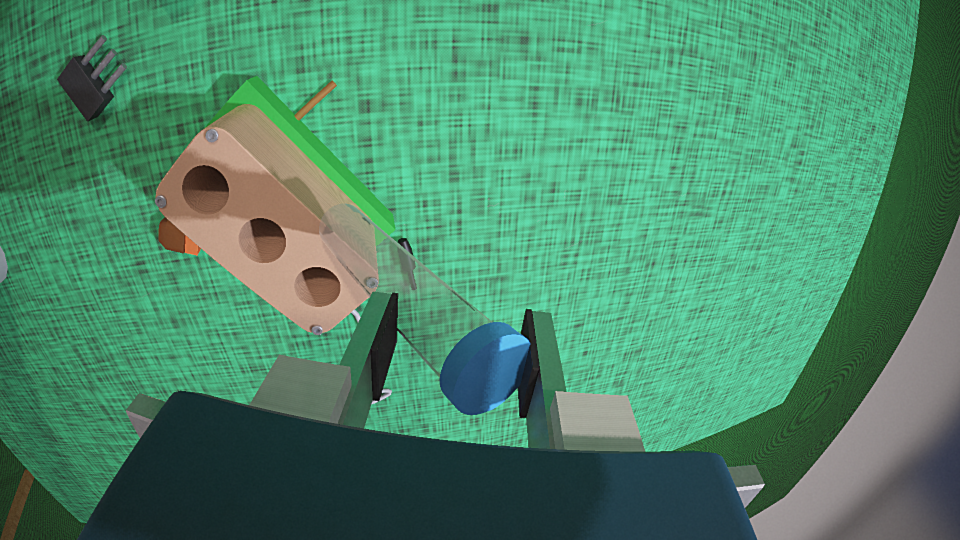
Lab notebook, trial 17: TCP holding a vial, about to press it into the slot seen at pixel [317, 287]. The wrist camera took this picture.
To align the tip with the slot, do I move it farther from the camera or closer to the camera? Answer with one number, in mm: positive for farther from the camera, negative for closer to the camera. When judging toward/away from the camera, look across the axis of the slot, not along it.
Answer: 37.5
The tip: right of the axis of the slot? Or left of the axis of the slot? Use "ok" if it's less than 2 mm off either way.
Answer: Right
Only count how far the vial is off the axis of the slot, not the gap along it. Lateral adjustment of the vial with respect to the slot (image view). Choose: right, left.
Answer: Left
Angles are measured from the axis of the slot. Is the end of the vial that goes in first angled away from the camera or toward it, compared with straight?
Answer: away
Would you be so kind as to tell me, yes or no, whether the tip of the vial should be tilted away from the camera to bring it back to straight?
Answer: No
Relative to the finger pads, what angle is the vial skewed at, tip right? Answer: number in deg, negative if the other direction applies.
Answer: -38
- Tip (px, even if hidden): [340, 225]
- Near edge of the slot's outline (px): [319, 266]
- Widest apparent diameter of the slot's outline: 47 px
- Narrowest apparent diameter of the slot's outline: 40 px
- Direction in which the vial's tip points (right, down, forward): [-0.59, -0.43, 0.68]
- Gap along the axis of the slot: 9.7 mm
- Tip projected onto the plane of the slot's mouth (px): [341, 215]
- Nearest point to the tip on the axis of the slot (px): [315, 299]
